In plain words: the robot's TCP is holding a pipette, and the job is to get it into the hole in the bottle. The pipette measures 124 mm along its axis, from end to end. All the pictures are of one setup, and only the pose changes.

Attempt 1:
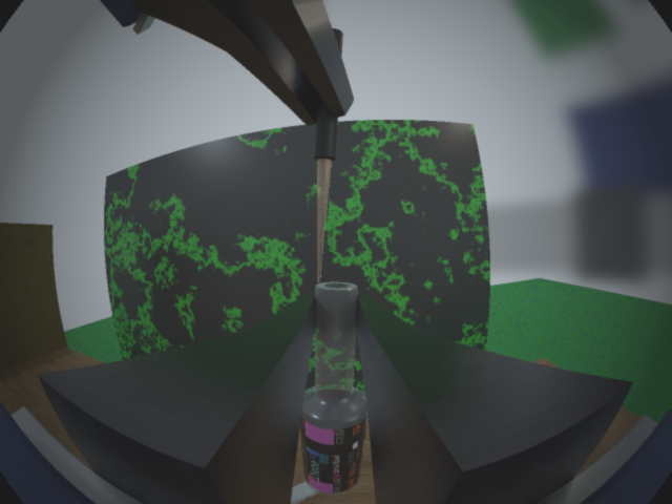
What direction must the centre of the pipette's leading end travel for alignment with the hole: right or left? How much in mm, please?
right, 8 mm
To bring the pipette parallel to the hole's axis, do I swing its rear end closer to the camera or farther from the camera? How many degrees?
farther, 6°
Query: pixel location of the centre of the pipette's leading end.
(318,282)

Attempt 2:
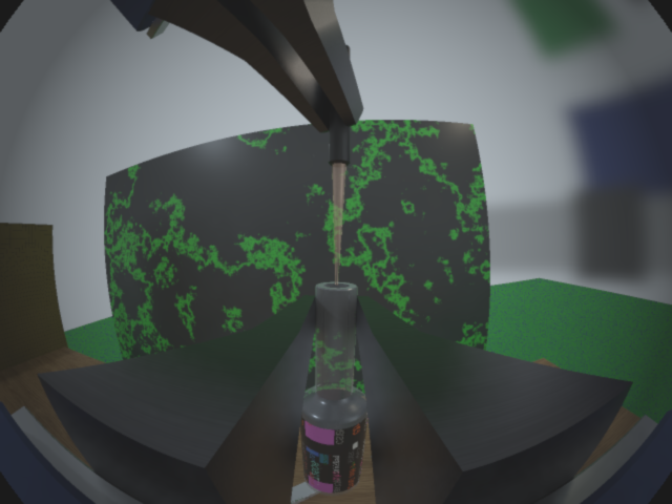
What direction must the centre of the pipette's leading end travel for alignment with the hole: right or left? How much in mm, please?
0 mm
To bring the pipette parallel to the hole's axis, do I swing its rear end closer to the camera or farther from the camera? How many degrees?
0°
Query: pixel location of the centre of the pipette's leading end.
(336,285)

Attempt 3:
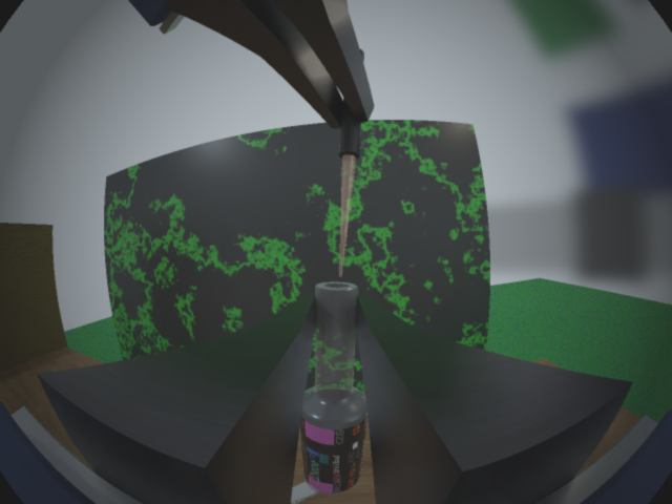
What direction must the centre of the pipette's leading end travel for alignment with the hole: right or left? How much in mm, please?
left, 2 mm
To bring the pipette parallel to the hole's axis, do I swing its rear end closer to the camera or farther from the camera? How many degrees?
closer, 5°
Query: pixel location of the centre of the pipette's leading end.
(340,276)

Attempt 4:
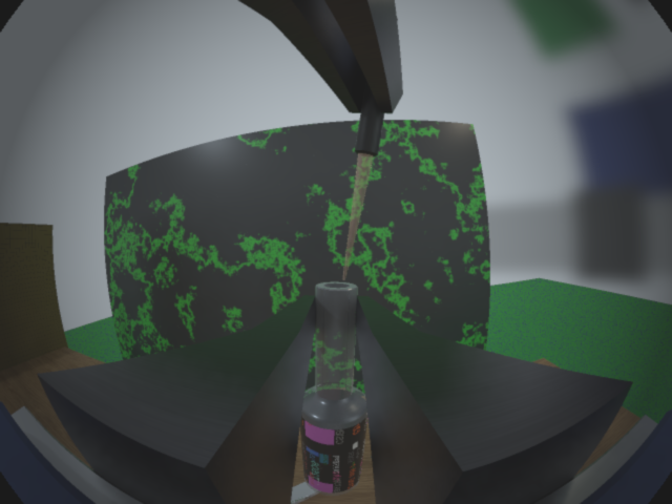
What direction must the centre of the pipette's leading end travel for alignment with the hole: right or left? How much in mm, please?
left, 3 mm
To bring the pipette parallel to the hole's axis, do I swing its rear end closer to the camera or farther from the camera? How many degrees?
farther, 12°
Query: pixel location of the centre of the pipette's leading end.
(343,279)

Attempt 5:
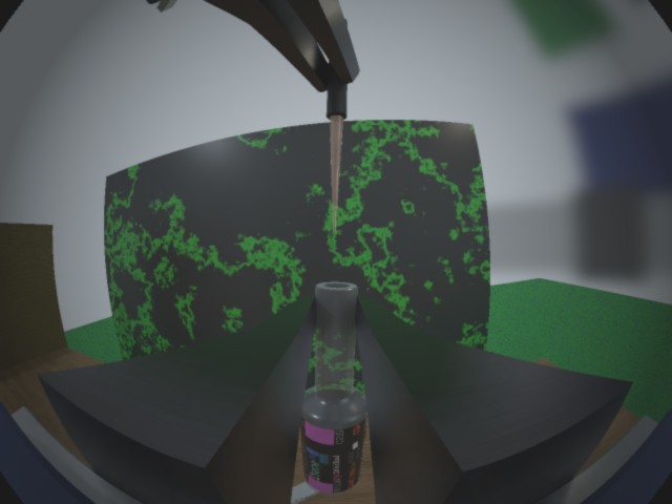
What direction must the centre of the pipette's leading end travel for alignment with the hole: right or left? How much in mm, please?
right, 2 mm
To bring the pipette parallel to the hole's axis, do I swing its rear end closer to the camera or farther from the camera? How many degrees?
0°
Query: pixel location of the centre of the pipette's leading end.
(334,232)
